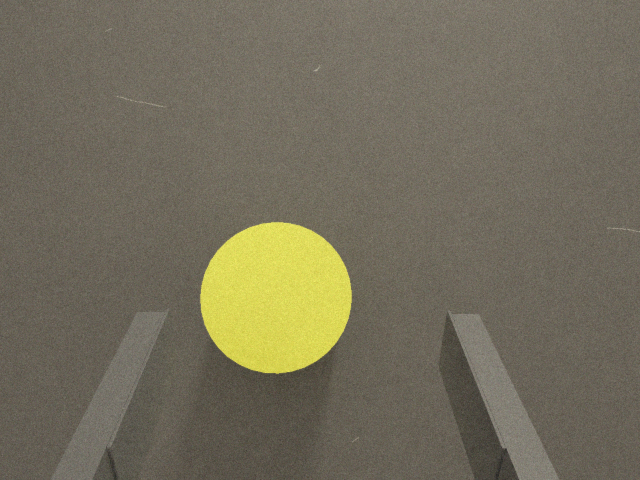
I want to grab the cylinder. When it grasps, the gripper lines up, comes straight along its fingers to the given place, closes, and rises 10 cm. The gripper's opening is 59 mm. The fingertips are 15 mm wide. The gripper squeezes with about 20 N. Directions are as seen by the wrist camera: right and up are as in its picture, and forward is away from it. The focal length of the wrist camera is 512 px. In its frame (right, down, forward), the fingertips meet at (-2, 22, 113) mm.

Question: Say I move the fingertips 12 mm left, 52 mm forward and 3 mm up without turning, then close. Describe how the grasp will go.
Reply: It's held firmly, and lifts cleanly.

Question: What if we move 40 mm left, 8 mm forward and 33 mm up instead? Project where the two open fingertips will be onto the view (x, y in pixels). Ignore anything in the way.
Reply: (14, 191) and (266, 194)

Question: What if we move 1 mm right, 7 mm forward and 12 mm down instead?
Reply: (188, 380) and (440, 381)

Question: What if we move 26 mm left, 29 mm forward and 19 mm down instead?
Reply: (111, 387) and (325, 388)

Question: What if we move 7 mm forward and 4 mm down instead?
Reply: (182, 349) and (435, 351)

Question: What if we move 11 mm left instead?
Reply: (121, 337) and (390, 338)

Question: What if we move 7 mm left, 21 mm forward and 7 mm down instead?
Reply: (169, 346) and (395, 347)
